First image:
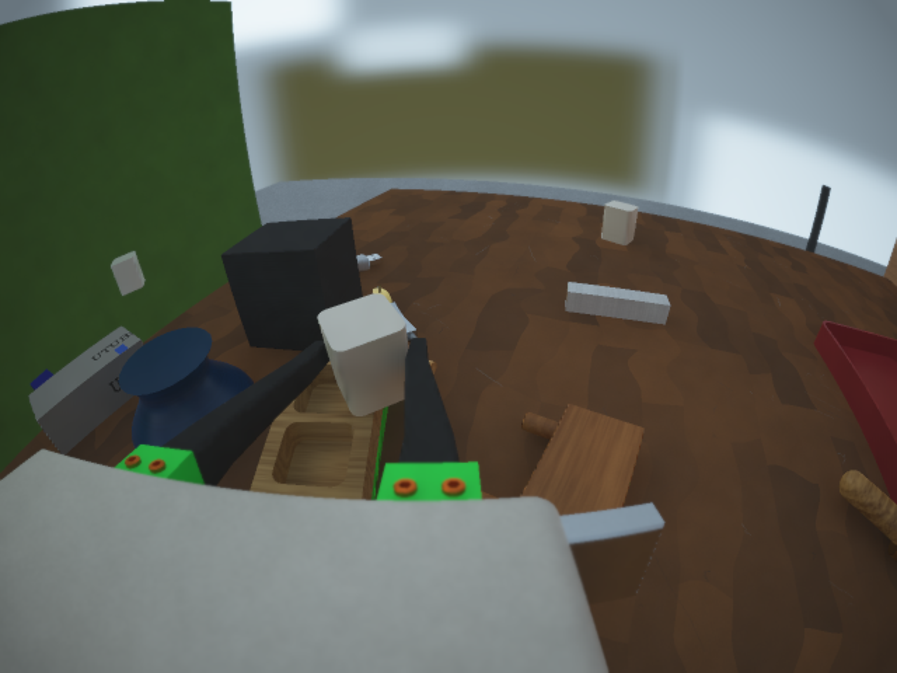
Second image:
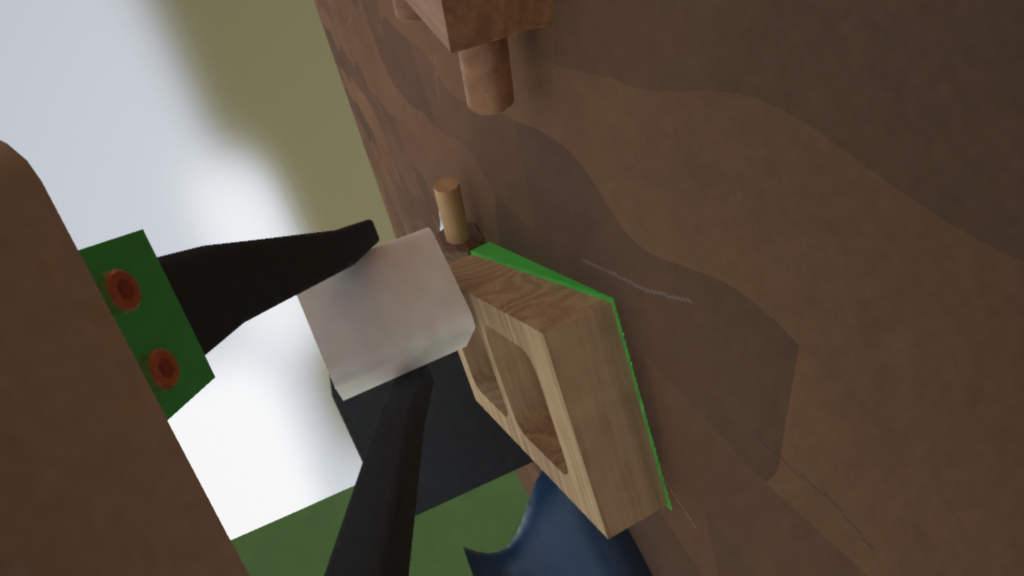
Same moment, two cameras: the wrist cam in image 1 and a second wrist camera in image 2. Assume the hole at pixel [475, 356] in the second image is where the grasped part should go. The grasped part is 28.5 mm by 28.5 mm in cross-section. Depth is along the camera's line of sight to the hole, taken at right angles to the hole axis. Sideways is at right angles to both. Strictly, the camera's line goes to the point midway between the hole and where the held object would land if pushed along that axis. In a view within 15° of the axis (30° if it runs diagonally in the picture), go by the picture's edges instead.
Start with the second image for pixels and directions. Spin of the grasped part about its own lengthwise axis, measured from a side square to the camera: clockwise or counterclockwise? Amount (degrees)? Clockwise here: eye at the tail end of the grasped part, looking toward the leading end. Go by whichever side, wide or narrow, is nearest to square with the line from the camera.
counterclockwise, 15°
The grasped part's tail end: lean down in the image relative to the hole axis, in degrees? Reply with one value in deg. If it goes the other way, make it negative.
0
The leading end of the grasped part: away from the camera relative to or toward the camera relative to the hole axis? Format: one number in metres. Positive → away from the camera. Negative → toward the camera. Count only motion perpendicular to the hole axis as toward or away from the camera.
-0.006
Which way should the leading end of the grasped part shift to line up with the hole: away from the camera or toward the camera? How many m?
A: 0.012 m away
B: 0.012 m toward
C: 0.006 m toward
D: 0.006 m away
D
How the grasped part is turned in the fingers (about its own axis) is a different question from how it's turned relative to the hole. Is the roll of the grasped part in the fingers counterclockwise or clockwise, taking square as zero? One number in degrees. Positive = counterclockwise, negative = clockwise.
29
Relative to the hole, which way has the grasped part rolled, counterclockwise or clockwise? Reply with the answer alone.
counterclockwise
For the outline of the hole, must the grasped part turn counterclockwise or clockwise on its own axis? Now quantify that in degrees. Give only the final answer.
clockwise, 29°
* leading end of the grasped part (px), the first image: (373, 384)
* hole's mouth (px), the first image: (330, 387)
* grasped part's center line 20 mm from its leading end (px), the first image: (366, 350)
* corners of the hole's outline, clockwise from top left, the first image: (307, 364), (367, 363), (357, 413), (290, 412)
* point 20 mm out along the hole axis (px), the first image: (319, 353)
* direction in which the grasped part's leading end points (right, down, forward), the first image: [0.03, 0.77, 0.63]
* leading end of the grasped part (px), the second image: (447, 289)
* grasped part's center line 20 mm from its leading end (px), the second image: (375, 319)
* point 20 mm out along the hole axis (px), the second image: (407, 386)
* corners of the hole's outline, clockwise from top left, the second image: (443, 296), (474, 317), (511, 422), (475, 387)
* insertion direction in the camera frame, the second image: [0.88, -0.37, 0.28]
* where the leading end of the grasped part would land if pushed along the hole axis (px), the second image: (451, 288)
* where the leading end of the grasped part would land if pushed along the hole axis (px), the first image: (374, 386)
